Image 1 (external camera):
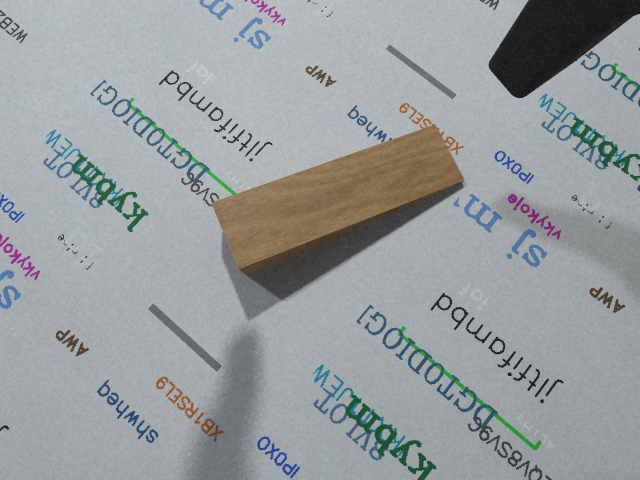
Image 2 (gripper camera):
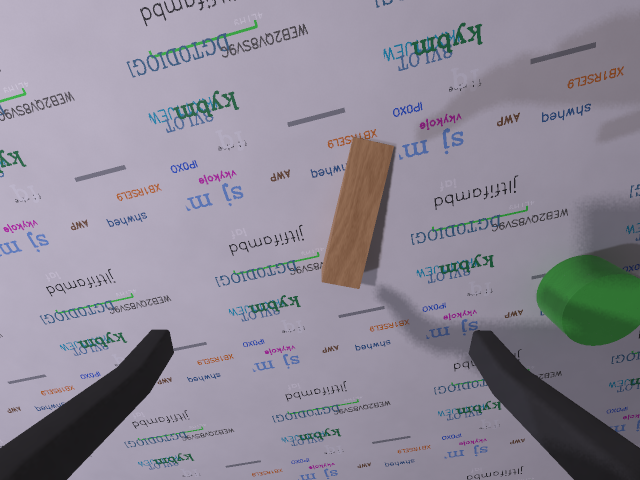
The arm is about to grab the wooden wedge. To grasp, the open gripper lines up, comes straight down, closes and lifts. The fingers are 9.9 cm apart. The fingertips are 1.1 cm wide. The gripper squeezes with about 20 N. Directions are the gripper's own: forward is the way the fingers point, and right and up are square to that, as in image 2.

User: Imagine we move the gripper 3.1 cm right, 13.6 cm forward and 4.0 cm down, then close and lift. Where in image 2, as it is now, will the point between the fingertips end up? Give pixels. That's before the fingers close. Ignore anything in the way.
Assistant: (361, 266)

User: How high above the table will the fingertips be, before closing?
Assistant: 0.8 cm

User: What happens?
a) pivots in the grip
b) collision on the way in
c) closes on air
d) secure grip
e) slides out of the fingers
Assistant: d

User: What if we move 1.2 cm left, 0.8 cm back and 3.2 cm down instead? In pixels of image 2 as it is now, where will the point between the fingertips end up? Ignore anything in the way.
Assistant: (285, 433)

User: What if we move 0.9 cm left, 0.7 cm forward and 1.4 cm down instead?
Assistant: (296, 360)

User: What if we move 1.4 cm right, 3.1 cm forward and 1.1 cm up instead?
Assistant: (355, 269)

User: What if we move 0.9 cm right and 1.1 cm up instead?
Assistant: (348, 313)
